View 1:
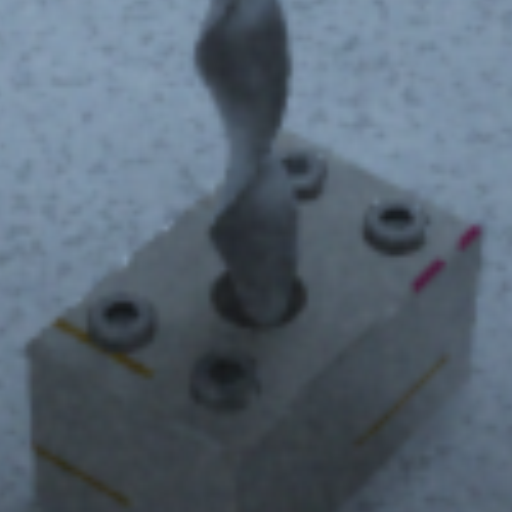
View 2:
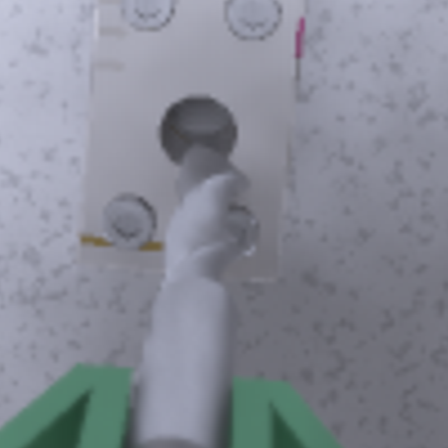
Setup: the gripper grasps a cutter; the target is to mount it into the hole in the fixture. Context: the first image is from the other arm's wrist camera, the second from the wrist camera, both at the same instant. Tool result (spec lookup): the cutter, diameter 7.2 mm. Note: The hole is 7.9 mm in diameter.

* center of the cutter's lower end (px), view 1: [259, 295]
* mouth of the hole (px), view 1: [258, 295]
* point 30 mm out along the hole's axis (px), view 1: [265, 2]
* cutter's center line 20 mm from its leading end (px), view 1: [245, 110]
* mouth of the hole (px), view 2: [198, 133]
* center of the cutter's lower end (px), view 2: [216, 170]
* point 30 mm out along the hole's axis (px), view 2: [189, 215]
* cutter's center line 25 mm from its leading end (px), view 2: [202, 262]
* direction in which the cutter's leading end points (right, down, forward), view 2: [0.06, -0.11, 0.99]
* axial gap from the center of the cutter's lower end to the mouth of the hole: 0.0033 m
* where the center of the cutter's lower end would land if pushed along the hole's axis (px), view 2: [216, 161]
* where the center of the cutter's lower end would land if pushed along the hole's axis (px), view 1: [258, 325]

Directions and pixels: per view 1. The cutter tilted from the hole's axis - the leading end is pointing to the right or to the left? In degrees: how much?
4° right

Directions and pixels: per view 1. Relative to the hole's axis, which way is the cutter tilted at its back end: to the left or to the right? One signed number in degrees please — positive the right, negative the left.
-4

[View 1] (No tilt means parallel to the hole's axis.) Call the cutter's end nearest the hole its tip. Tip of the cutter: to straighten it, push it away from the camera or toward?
Toward

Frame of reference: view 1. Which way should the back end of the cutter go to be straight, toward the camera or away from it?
Away from the camera, by 3°.

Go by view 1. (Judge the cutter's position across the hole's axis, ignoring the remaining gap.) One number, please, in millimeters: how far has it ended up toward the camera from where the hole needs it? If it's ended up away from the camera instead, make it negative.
+3.5 mm

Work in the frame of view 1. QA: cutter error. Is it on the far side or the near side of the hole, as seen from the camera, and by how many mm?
Near side, 3.5 mm

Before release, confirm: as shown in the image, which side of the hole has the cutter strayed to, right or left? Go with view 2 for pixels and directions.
Right

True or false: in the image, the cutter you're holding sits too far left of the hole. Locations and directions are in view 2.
False

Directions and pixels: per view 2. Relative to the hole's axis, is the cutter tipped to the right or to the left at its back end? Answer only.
left

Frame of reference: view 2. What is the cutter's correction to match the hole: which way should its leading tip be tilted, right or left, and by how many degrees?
Left, 2 degrees
